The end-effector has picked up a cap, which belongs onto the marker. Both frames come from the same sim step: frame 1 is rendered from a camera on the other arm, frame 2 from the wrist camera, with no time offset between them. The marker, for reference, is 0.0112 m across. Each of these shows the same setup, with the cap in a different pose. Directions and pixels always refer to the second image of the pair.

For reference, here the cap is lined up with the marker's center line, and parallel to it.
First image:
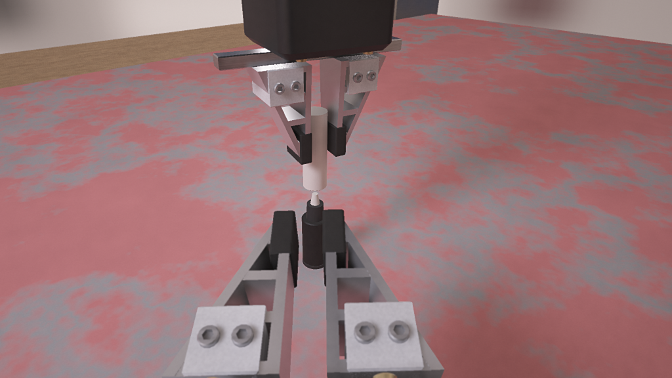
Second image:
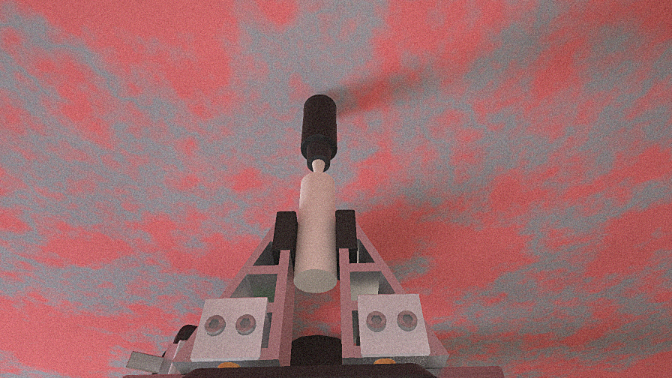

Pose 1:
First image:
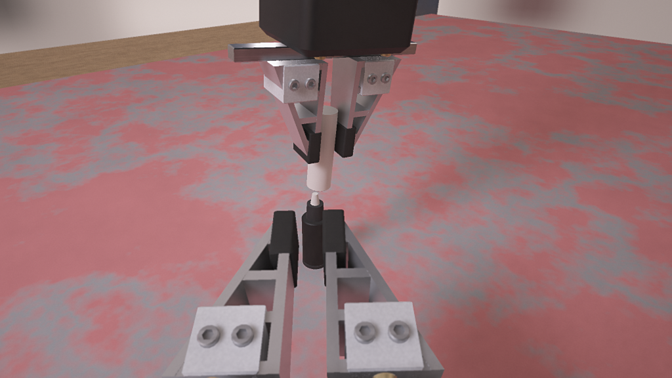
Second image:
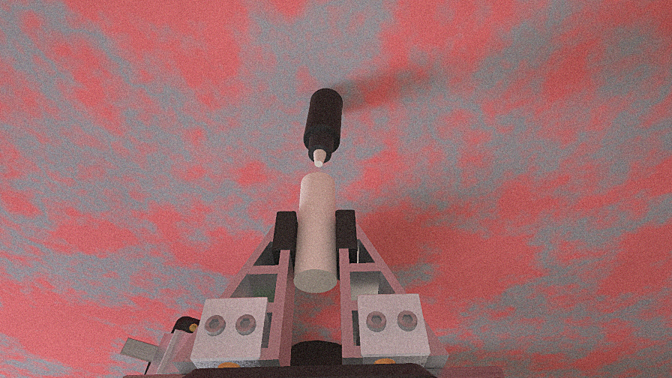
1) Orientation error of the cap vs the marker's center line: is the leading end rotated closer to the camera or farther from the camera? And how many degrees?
2° closer
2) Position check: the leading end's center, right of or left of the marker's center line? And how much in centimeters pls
0.1 cm right
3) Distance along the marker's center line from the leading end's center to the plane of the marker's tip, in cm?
0.8 cm

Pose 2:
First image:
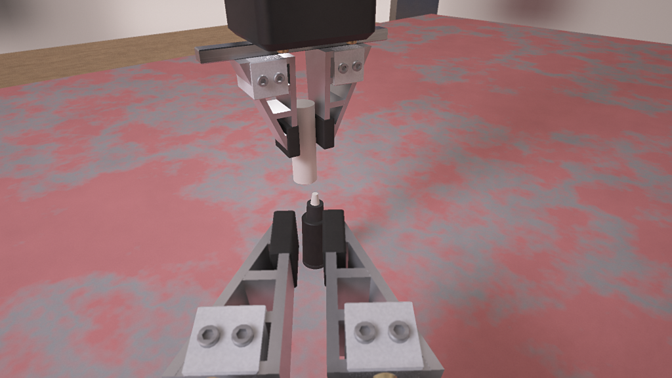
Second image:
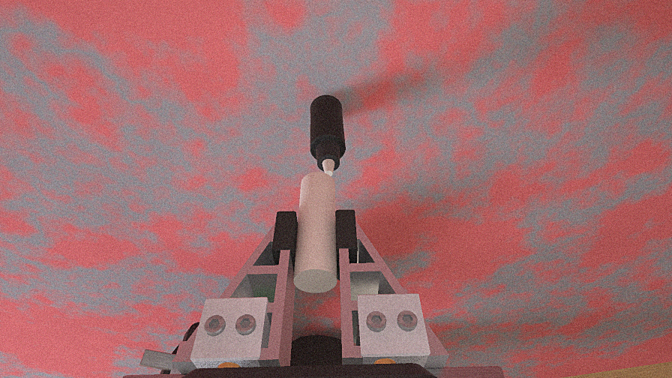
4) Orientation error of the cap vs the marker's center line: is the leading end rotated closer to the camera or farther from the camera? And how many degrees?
1° farther
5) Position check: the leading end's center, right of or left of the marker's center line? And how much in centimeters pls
0.5 cm left
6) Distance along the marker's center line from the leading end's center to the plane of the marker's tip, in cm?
1.0 cm

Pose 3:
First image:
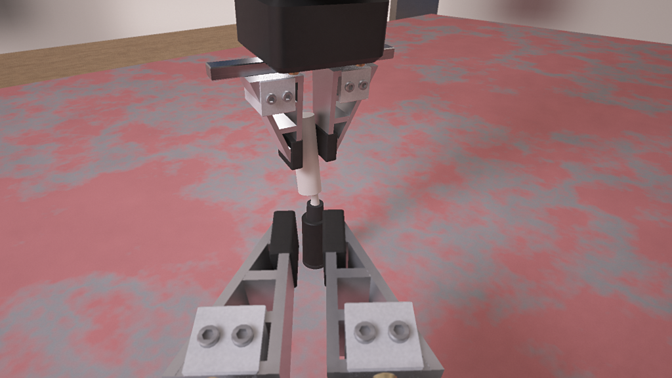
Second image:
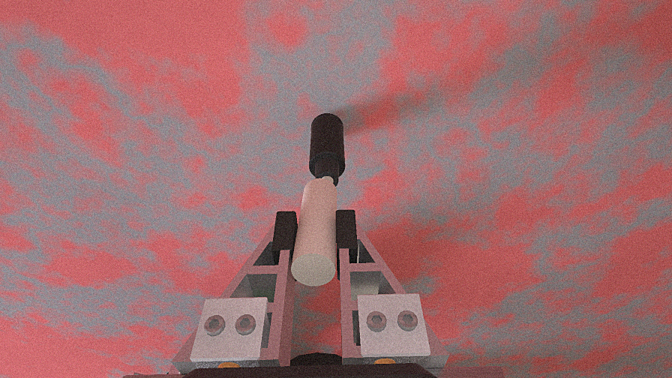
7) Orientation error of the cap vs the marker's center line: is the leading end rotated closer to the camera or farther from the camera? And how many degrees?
9° farther
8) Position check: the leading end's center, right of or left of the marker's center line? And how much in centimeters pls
0.3 cm left
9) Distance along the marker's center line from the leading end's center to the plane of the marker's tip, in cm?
0.2 cm
